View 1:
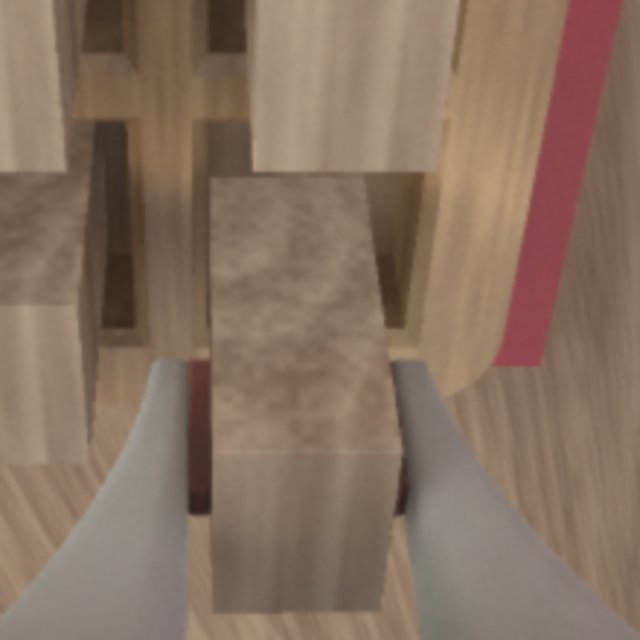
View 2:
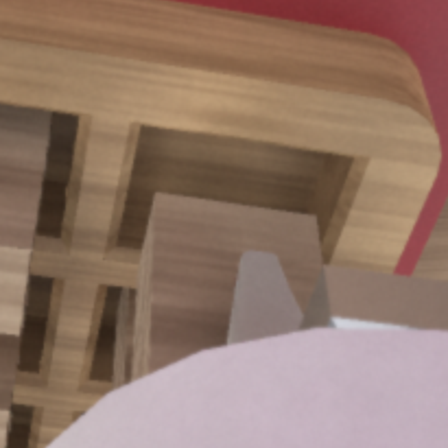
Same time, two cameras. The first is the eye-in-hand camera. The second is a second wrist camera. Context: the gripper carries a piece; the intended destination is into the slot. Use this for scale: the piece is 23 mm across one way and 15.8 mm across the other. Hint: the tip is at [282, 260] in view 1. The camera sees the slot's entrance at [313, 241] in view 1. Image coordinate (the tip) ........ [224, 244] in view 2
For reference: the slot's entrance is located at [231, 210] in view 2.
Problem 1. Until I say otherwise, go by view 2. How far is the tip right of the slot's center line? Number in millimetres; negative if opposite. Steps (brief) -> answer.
Tip at [224, 244], slot at [231, 210]
Gap along the axis ≈ 3.5 mm
Pushed straight in, it lands at [223, 228]
Its miss has a component of 8.4 px left
Scale that way ≈ 6.86 px/mm
Offset = 8.4 / 6.86 = 1.2 mm
Answer: -1.2
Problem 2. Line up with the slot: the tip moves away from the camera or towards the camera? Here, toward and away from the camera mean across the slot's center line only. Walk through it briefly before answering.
View 2: tip at [224, 244], slot at [231, 210]
View 1: tip at [282, 260], slot at [313, 241]
Let g be the gap along the axis, d the offset away from view 2's camera, and s the offset to the right in view 2
s ≈ -1.2 mm
In view 2 it looks 4.8 mm out along the axis: 0.66 g + 0.75 d = 4.8
In view 1 it looks -3.5 mm across the axis (right is positive): -0.99 d + 0.13 s = -3.5
Solving: g = 3.4 mm, d = 3.4 mm
Answer: Towards
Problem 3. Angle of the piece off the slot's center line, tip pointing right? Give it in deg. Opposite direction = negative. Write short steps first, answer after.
Tip at [224, 244]
10 mm back along its center line: [226, 293]
If it were straight, that would be at [226, 294]
The difference has a component of 0.5 px left
At about 7.29 px/mm, that's 0.5 / 7.29 = 0.1 mm
Its back end leans asin(0.1 / 10) = 1° that way, so its tip points right
Answer: 1
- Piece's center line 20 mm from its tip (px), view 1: [292, 398]
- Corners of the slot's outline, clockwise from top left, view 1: [207, 130], [433, 130], [406, 338], [207, 338]
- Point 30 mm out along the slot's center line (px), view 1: [332, 454]
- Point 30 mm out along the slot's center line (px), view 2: [240, 371]
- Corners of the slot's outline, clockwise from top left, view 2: [140, 131], [356, 164], [311, 280], [115, 253]
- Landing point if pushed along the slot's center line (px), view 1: [281, 238]
